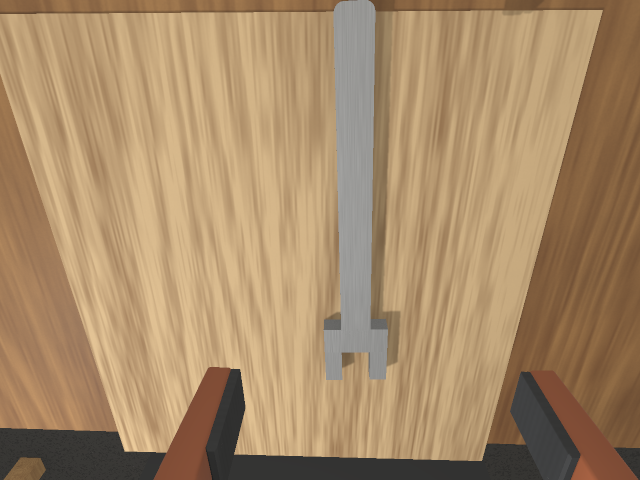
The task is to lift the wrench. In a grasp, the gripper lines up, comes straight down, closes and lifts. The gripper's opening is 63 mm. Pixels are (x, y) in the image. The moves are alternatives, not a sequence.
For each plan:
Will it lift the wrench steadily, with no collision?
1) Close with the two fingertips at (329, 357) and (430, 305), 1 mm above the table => No.
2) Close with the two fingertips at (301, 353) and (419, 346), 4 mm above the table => Yes.
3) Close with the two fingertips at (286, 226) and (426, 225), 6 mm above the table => Yes.
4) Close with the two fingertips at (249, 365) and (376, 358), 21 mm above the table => No.
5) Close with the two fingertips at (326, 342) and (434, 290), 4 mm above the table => No.
